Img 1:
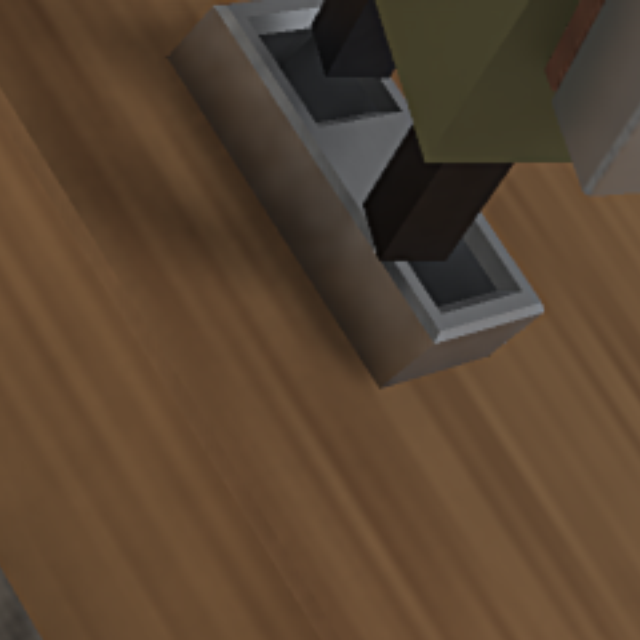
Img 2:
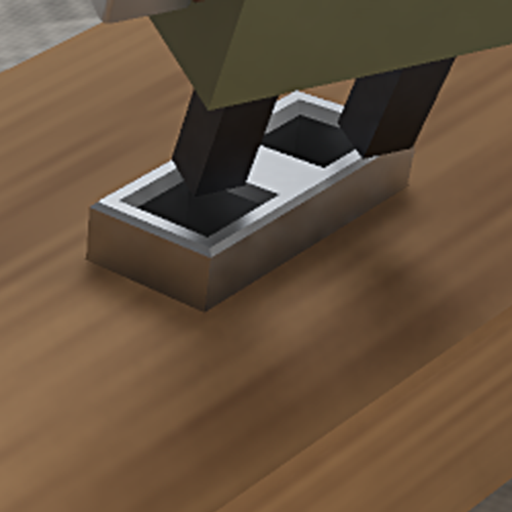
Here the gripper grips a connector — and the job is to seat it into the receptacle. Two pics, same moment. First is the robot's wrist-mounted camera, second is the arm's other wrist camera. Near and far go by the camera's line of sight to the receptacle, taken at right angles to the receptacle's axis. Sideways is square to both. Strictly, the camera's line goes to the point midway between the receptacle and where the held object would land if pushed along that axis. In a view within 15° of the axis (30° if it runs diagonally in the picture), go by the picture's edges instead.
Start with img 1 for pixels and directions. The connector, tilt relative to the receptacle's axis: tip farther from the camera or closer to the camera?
Farther

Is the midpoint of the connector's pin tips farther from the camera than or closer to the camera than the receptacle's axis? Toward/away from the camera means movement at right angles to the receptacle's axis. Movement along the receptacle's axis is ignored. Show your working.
Img 1: tip at [376, 140], receptacle at [384, 154]
Img 2: tip at [291, 153], receptacle at [256, 164]
Let g be the gap along the axis, d the offset away from img 1's camera, and s the offset downward in img 1
s ≈ -0.8 mm
In img 1 it looks 0.2 mm out along the axis: 0.86 g + 0.5 d = 0.2
In img 2 it looks 2.1 mm across the axis (right is positive): -0.97 d + 0.25 s = 2.1
Solving: g = 1.6 mm, d = -2.4 mm
=> Closer

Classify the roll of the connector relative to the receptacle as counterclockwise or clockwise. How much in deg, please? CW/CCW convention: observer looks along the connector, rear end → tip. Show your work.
Across its tip, its midline runs from [343, 139] to [408, 140]
Matched to the receptacle, that would run from [349, 150] to [402, 129]
So it's rolled about 24° clockwise
=> Clockwise, 24°

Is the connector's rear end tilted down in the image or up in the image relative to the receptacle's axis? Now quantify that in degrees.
Up, 12°
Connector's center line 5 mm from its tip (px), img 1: [417, 72]
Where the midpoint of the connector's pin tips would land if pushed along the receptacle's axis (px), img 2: [288, 176]
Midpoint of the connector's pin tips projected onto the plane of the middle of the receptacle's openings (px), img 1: [354, 160]
